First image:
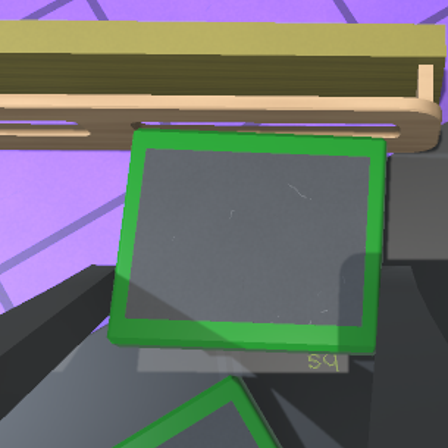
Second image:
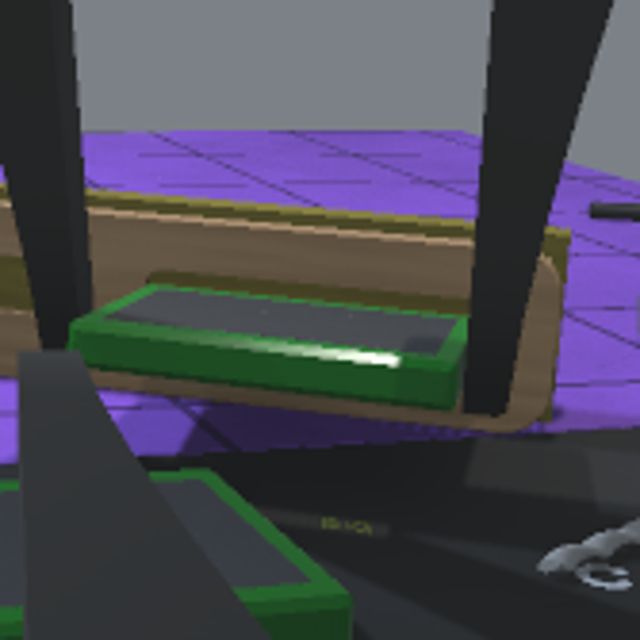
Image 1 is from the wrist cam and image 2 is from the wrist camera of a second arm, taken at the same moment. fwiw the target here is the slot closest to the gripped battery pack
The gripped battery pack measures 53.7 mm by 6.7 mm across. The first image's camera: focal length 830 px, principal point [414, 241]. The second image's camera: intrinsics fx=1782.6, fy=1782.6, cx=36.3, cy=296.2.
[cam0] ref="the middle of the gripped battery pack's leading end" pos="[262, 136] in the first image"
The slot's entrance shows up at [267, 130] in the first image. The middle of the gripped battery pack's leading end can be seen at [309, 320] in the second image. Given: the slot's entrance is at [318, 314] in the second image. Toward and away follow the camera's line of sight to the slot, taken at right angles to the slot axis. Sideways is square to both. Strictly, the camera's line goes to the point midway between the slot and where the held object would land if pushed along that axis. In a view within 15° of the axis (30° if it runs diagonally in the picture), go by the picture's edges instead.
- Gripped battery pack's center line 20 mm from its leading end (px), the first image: [255, 225]
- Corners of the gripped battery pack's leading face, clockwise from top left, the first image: [139, 127], [382, 137], [382, 145], [145, 136]
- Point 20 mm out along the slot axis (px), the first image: [264, 221]
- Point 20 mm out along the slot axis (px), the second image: [300, 344]
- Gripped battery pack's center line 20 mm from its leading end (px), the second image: [288, 338]
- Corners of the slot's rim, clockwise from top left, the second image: [146, 268], [503, 301], [497, 363], [143, 326]
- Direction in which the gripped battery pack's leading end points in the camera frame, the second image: [0.31, -0.12, 0.94]
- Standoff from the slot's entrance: 1.2 mm
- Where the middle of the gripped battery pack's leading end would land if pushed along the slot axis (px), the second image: [310, 318]
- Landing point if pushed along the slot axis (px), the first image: [262, 131]

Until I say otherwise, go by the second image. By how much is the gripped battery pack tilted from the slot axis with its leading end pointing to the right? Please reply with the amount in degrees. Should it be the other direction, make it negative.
4

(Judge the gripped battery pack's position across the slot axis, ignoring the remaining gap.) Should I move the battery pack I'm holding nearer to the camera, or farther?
I should move it nearer.

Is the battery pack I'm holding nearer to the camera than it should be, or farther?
It's farther than it should be.

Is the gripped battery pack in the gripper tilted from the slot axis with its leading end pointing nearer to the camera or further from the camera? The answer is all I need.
Further

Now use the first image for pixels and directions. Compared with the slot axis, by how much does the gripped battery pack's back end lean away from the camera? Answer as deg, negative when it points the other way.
-5
